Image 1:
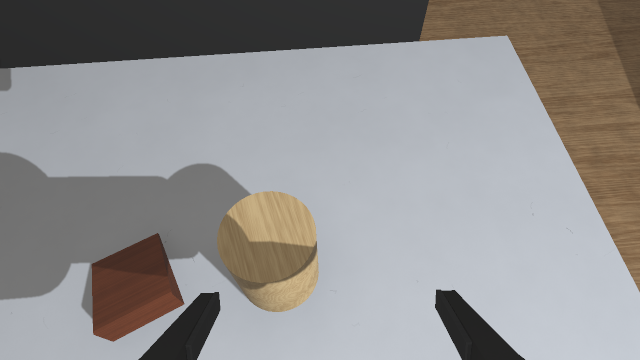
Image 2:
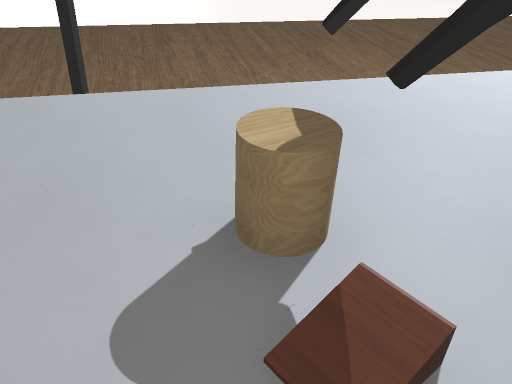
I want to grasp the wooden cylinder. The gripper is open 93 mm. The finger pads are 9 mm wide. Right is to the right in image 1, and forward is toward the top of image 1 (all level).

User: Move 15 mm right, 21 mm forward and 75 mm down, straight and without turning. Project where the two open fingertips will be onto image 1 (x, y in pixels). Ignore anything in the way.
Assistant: (276, 298) and (425, 297)

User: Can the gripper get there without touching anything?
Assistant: No.
